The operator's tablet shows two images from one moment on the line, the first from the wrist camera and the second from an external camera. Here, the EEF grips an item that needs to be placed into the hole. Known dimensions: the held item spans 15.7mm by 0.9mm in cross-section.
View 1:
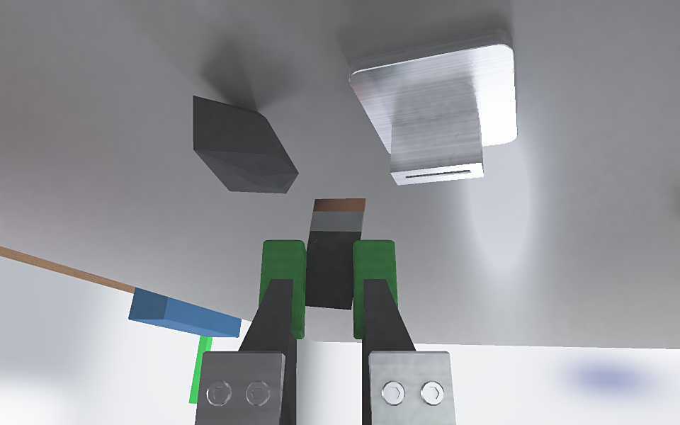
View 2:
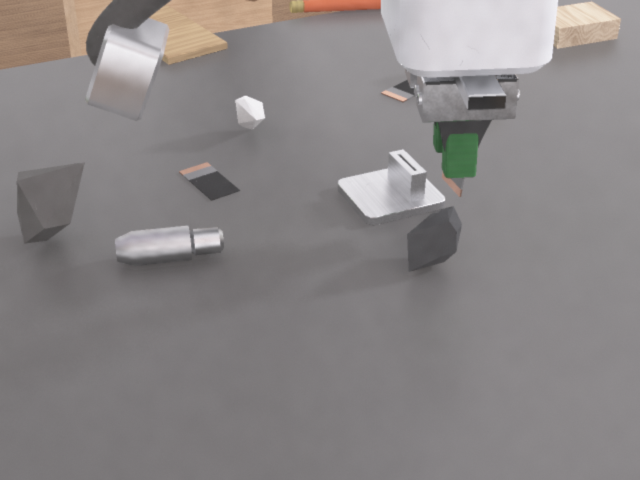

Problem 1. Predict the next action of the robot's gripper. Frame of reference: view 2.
Tilt the item's tail end 3° left and 4° farther from the camera, pivoting on its tip. Shift the item 20.6 mm left and 21.4 mm farther from the camera. Then push it straight in.
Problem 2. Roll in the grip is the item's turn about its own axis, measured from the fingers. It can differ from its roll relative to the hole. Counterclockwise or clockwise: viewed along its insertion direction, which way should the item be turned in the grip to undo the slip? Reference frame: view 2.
It should be turned clockwise in the grip.
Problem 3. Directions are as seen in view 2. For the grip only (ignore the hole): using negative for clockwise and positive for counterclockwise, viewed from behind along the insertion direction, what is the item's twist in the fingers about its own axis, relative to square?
21°
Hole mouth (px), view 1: (436, 174)
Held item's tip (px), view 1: (340, 199)
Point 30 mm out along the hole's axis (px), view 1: (438, 290)
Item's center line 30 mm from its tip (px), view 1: (324, 302)
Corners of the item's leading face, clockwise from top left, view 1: (315, 198), (365, 198), (366, 199), (316, 200)
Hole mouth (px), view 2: (407, 162)
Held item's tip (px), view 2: (451, 187)
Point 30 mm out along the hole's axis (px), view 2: (411, 103)
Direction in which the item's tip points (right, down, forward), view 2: [-0.05, 0.78, 0.63]
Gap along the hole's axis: 1.4 mm
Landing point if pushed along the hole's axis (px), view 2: (451, 189)
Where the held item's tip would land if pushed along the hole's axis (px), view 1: (340, 194)
